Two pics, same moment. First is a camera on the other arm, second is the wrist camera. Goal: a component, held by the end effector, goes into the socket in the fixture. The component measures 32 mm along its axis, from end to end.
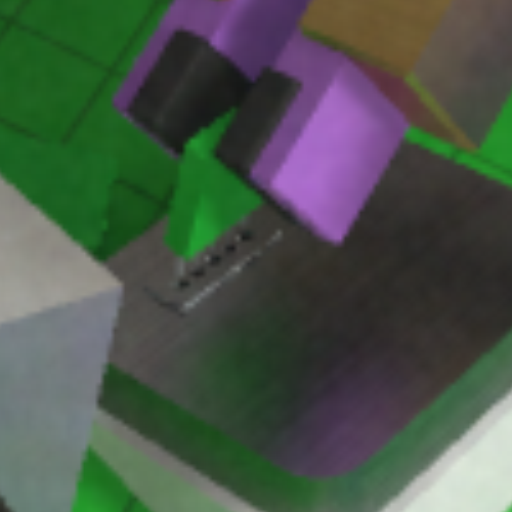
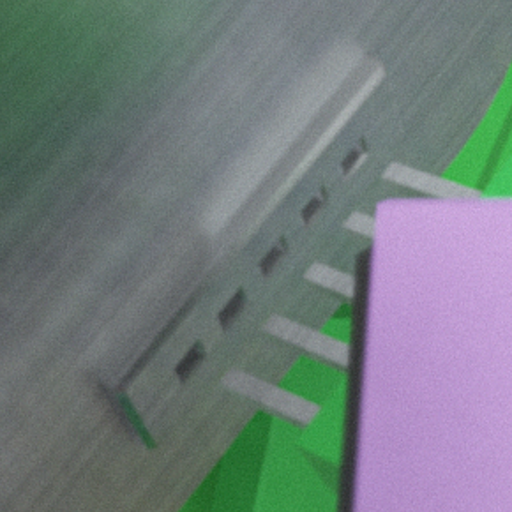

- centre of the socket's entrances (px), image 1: (213, 259)
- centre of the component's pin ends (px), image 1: (210, 249)
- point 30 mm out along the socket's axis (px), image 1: (191, 97)
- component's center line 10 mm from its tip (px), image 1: (220, 210)
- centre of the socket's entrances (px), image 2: (274, 258)
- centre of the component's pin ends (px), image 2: (312, 275)
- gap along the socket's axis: 2.3 mm
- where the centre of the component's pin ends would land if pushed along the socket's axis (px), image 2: (278, 253)
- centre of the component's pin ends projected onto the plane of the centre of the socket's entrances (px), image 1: (212, 260)

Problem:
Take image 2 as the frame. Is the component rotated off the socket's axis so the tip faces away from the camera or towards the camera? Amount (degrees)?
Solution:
20° away

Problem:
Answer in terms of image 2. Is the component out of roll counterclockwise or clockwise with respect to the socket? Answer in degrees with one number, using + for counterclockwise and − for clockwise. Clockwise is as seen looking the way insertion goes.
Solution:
-1

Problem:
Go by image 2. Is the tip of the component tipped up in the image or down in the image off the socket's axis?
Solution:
down

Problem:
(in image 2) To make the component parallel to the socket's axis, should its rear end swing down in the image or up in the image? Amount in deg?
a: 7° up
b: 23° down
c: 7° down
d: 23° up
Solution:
c

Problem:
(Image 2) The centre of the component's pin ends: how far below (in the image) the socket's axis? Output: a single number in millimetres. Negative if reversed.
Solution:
-0.3
